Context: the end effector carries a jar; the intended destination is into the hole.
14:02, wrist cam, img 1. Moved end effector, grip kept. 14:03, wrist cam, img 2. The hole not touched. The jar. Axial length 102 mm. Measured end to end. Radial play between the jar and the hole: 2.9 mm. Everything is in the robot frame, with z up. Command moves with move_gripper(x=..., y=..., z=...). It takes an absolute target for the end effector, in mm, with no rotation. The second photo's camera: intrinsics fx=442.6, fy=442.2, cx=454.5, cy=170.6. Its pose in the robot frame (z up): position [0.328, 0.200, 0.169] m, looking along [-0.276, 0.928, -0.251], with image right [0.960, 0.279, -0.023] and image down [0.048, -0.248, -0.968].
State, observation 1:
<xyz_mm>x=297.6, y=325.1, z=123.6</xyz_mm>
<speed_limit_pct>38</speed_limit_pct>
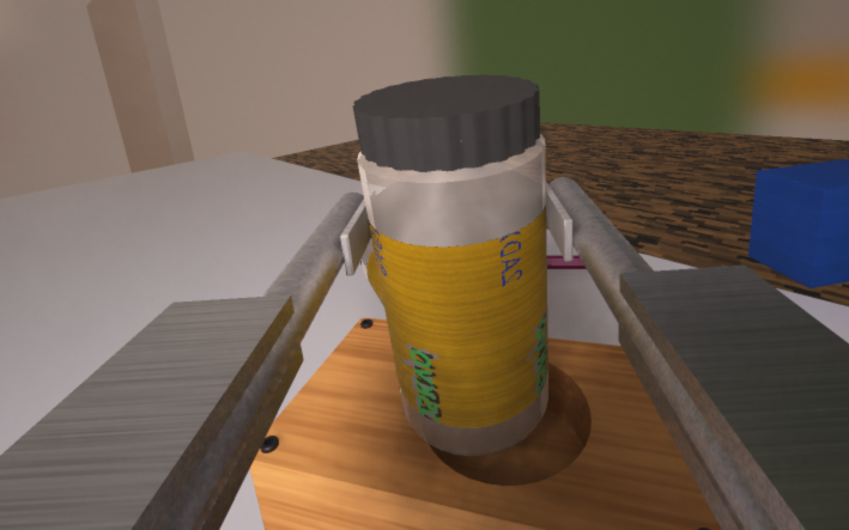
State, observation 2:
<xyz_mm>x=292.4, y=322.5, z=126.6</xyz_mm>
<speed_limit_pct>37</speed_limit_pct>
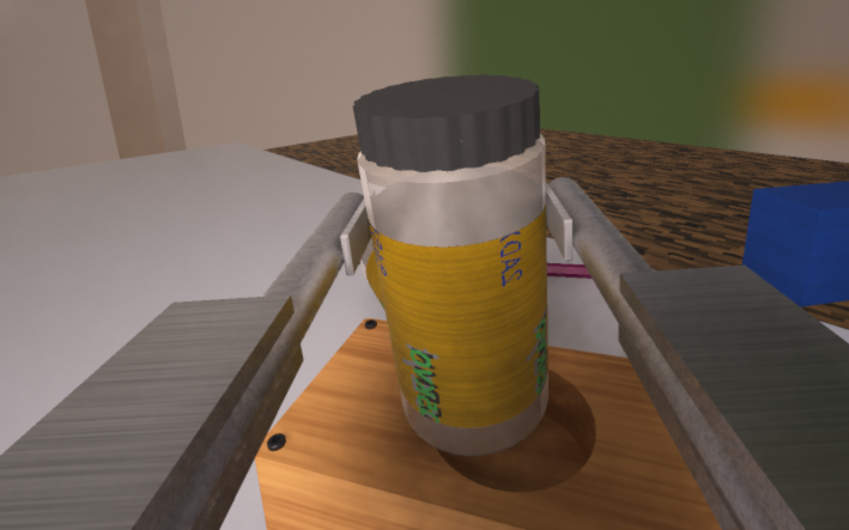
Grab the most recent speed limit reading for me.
37%
